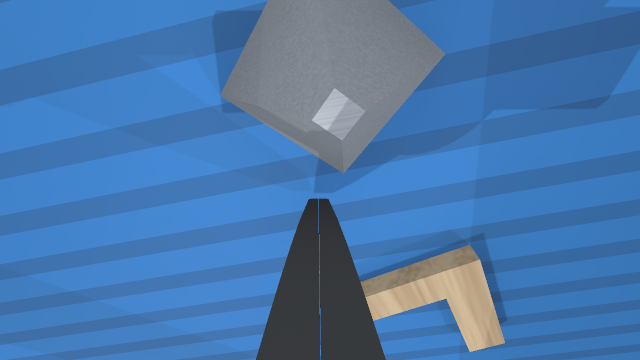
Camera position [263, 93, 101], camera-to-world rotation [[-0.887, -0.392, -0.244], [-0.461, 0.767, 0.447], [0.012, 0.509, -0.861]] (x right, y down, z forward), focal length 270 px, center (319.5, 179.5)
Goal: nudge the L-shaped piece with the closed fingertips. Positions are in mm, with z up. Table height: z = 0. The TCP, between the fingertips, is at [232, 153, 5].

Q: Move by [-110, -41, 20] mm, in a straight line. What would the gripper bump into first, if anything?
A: Nothing

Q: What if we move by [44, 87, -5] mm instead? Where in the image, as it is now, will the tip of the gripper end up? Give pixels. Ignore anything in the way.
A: [175, 281]

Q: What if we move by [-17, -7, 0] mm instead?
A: [361, 203]
